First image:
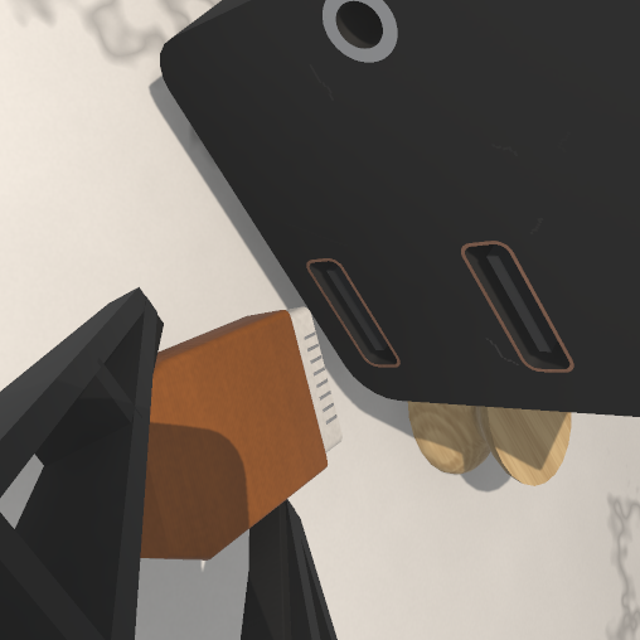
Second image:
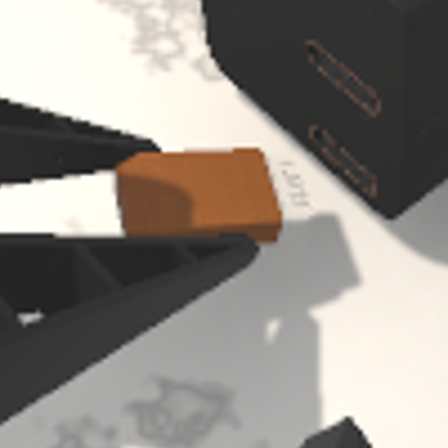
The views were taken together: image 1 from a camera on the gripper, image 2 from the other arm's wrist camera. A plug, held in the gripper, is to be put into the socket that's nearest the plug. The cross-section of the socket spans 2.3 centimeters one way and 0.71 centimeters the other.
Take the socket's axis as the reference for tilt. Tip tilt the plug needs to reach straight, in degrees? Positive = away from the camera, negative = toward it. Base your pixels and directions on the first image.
-27.9°
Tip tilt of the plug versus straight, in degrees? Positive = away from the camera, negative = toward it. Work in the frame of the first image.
+27.9°
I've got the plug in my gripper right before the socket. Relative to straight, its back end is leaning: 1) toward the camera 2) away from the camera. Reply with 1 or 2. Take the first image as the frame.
1
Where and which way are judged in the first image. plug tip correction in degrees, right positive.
-12.8
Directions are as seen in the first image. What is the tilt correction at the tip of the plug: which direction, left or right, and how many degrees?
Left, 12.8°
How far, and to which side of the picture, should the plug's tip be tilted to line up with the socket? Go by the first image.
12.8° to the left
